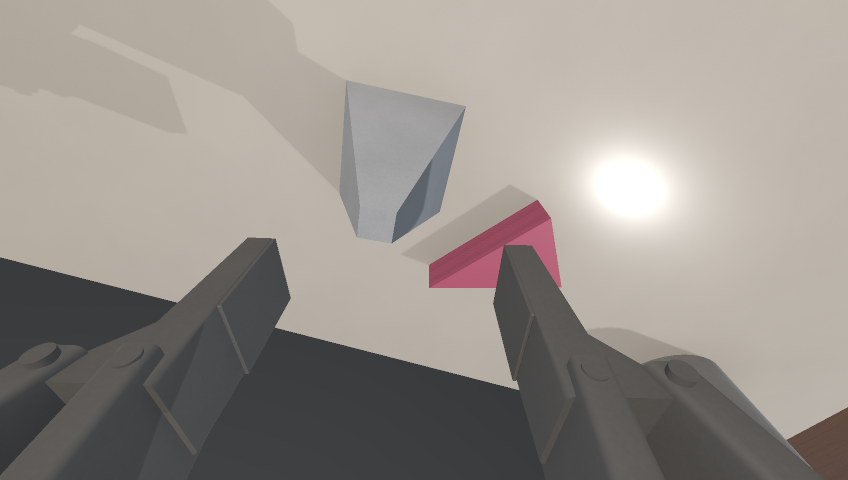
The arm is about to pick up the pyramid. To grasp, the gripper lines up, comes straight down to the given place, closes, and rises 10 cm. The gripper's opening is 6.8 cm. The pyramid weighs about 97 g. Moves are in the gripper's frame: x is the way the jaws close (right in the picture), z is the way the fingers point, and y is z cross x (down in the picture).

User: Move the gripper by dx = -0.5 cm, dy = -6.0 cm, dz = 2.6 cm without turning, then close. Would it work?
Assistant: No.

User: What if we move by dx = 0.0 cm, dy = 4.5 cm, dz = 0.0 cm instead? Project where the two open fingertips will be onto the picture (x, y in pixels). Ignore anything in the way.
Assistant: [307, 363] and [481, 367]

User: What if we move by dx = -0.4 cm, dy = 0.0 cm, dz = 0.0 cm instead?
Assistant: [270, 269] and [484, 275]

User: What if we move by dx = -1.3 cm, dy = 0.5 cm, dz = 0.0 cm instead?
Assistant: [247, 282] and [455, 287]

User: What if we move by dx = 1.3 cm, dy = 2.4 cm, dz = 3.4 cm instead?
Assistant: [354, 268] and [505, 272]

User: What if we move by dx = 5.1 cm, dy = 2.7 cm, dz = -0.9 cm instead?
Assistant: [439, 354] and [641, 360]

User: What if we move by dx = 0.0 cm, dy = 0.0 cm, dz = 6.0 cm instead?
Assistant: [333, 195] and [474, 199]

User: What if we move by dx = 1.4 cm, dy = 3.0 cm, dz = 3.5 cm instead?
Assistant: [357, 278] and [504, 282]

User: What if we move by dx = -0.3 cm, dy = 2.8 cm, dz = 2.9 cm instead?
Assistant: [316, 281] and [469, 286]
